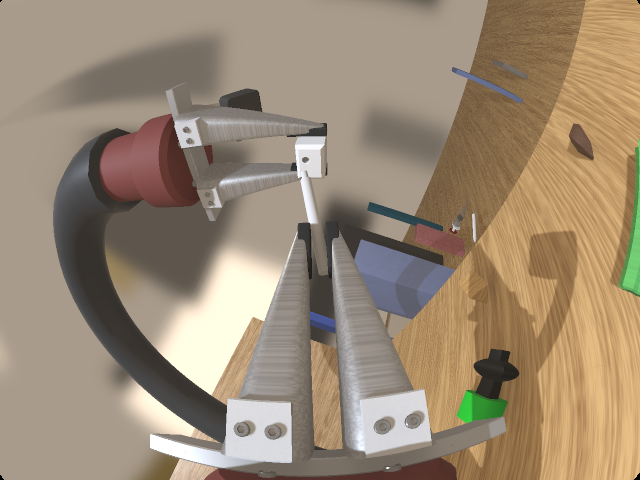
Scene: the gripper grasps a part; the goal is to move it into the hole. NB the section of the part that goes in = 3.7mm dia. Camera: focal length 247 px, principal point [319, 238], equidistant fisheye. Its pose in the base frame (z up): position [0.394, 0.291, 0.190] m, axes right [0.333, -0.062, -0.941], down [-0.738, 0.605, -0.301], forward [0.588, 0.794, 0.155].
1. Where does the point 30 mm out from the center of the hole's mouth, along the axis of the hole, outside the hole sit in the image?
[298, 188]
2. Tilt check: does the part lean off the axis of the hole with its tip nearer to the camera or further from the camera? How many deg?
13 degrees nearer
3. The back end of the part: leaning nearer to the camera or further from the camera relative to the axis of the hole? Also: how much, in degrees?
13 degrees further
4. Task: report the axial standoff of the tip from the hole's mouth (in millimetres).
11.4
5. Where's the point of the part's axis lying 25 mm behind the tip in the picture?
[311, 208]
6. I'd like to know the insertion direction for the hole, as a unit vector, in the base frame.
[0.96, 0.10, 0.25]
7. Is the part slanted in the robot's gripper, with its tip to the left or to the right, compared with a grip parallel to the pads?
Left
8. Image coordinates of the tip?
[304, 172]
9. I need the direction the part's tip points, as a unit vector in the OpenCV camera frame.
[-0.19, -0.88, 0.44]
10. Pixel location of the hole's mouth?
[305, 160]
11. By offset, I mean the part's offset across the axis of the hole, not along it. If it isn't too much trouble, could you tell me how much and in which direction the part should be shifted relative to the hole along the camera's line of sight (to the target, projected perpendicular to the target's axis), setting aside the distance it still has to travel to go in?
1.5 mm toward the camera
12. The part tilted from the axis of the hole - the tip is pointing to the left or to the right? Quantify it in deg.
19 degrees left
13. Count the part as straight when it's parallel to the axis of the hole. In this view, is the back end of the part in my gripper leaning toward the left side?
No
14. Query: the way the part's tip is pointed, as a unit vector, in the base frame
[0.84, -0.17, 0.51]
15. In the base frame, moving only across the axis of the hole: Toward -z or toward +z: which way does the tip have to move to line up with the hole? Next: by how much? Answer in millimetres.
0.6 mm +z
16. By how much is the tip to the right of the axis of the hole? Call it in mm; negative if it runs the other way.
0.9
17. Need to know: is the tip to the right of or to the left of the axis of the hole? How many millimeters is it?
0.9 mm right
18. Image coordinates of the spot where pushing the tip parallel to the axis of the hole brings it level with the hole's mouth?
[306, 162]
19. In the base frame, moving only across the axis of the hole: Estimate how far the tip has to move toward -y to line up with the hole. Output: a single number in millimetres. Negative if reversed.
1.6
